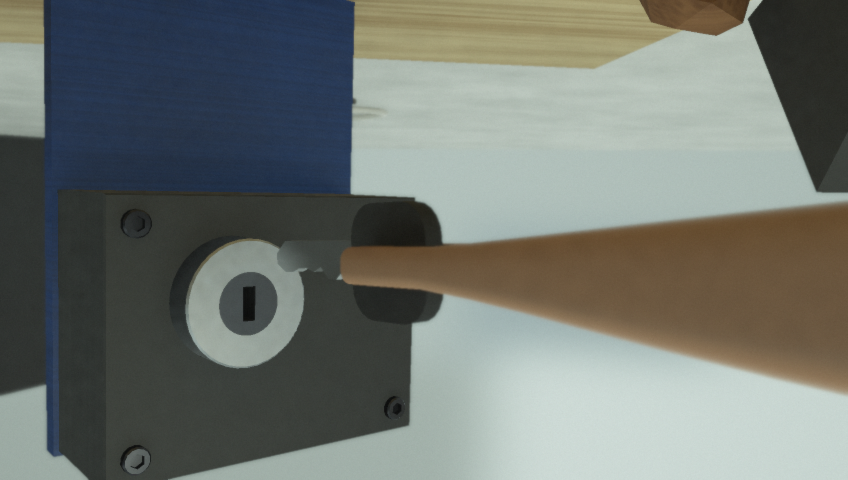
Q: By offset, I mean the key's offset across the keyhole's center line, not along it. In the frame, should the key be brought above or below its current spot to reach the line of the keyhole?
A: Below
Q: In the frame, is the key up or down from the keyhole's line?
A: It's up from the line in the frame.
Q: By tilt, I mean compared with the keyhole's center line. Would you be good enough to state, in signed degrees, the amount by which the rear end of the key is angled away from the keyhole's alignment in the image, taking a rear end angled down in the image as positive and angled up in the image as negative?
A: -4°
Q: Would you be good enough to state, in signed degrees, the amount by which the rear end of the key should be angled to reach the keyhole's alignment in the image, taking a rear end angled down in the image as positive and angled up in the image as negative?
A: +4°
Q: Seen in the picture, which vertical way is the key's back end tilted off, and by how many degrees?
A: Up, 4°
